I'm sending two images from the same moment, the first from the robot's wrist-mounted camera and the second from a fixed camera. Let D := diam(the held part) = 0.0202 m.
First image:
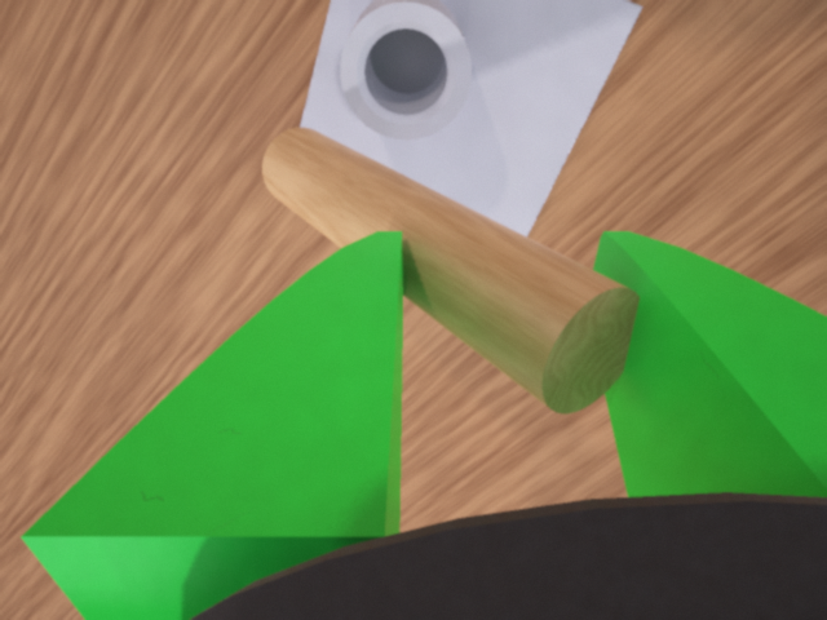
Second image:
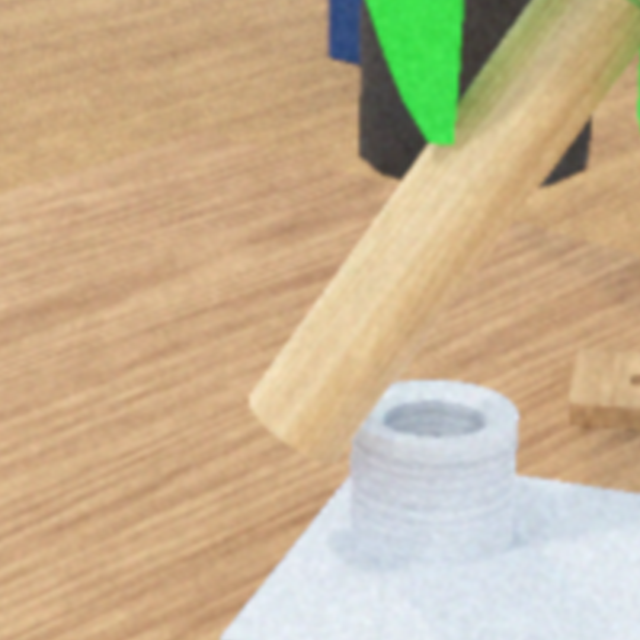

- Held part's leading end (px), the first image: [299, 166]
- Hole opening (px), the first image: [406, 75]
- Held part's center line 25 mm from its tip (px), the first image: [345, 195]
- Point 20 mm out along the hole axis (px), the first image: [404, 96]
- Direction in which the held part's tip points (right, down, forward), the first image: [-0.56, -0.42, 0.71]
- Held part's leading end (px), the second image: [293, 428]
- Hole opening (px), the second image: [434, 412]
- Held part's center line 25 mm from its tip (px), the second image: [369, 323]
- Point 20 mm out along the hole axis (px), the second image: [438, 316]
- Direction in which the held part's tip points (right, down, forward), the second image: [-0.57, 0.75, 0.35]
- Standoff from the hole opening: 6 mm
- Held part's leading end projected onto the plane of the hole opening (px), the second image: [293, 456]
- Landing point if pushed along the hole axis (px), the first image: [303, 159]
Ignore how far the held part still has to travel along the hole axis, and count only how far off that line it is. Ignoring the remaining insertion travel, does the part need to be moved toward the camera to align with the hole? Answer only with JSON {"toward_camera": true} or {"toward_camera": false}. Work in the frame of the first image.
{"toward_camera": true}
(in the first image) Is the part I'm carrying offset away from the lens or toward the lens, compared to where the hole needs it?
It's offset away from the lens.
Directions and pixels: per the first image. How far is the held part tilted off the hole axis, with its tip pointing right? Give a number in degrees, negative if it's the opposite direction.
-31
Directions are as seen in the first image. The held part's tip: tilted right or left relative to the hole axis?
Left
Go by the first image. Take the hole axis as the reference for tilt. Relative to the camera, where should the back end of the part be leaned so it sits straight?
Away from the camera
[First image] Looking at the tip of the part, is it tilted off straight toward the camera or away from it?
Away
